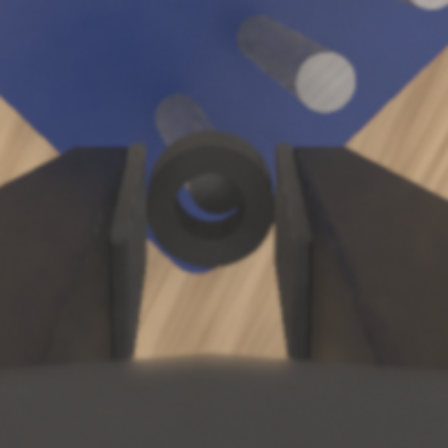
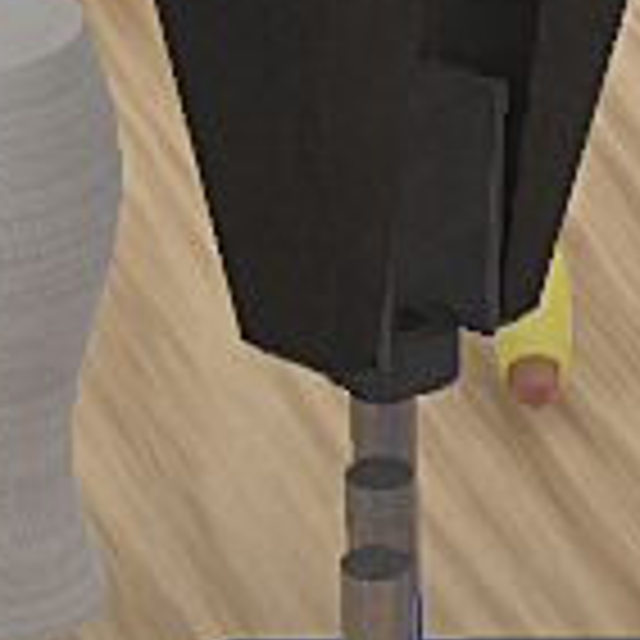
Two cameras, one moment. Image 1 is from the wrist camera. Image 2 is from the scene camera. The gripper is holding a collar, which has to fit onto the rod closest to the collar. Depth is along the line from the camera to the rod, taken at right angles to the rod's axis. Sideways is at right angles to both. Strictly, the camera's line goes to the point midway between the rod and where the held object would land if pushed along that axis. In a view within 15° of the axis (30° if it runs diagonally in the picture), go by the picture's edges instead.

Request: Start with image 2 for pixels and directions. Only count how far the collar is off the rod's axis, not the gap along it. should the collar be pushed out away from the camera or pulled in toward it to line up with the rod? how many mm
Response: pulled in toward the camera, 0.9 mm

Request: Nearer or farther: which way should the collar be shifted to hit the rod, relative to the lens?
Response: Nearer

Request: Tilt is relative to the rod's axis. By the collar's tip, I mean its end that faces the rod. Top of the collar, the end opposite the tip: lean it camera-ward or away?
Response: Camera-ward

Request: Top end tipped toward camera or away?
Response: away

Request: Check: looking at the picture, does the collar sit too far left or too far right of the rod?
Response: Too far right

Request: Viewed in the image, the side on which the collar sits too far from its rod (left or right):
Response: Right
